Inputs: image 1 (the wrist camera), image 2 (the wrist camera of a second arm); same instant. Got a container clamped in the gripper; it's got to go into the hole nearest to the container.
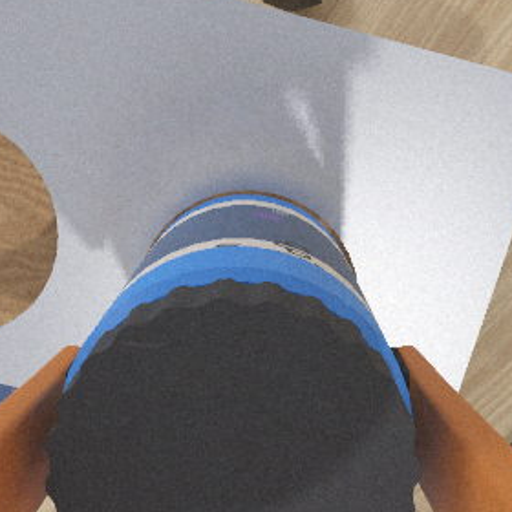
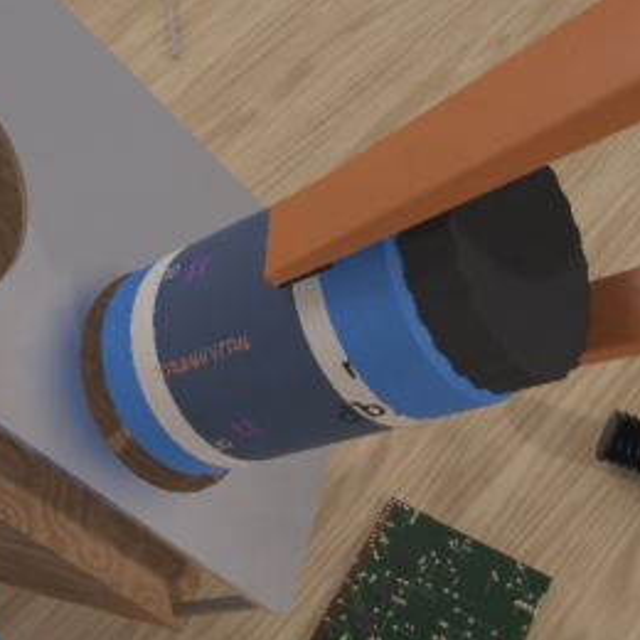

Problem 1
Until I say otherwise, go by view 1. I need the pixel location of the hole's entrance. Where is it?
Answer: (248, 301)

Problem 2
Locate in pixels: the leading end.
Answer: (247, 299)

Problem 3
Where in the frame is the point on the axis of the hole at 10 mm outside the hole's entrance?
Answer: (247, 311)

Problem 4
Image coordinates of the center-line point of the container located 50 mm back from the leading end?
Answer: (242, 357)

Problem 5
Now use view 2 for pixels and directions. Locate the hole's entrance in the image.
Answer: (171, 380)

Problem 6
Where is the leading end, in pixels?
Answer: (181, 370)

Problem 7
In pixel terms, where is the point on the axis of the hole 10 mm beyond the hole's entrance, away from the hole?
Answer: (195, 372)

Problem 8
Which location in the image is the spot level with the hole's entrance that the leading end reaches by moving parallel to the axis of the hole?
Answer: (171, 374)

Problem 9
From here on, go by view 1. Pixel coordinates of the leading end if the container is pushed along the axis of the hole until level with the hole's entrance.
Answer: (247, 295)

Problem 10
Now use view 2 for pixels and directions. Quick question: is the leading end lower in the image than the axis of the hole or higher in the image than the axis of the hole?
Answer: higher

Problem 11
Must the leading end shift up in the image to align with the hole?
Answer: no

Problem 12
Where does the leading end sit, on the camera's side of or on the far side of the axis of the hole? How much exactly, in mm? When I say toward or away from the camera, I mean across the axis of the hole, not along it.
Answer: far side, 1 mm

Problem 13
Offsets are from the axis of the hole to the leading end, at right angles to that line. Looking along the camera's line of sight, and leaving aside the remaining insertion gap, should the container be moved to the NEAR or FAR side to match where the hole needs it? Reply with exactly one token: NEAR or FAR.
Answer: NEAR
